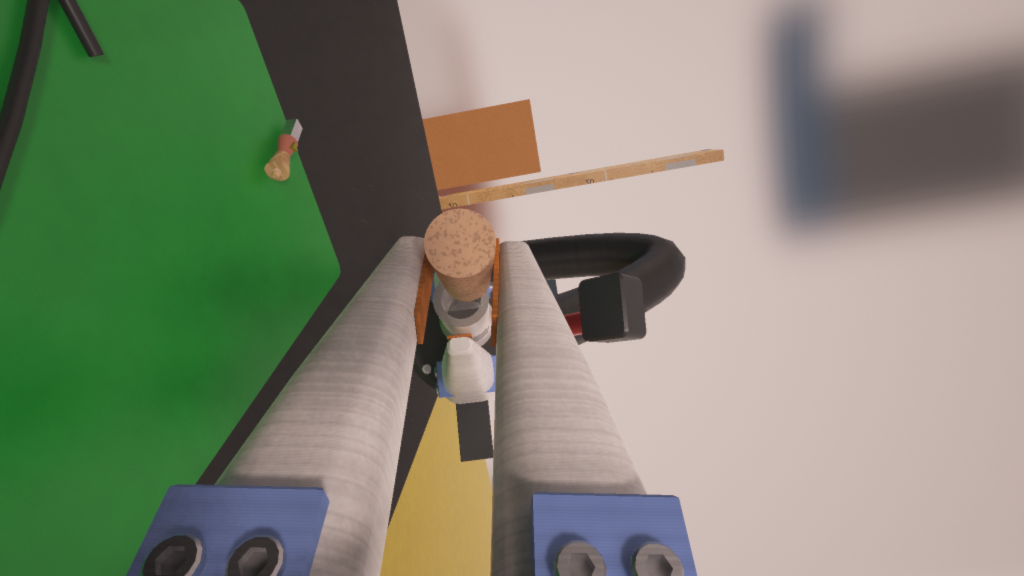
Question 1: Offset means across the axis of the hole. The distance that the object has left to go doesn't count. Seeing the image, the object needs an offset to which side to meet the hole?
The left
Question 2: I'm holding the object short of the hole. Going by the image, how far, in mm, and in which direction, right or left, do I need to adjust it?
3.7 mm, left
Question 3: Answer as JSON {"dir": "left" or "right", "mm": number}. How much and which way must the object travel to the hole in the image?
{"dir": "left", "mm": 3.7}
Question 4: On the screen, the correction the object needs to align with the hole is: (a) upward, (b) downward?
(a) upward
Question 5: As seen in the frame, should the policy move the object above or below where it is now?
Above
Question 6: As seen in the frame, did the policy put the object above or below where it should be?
Below
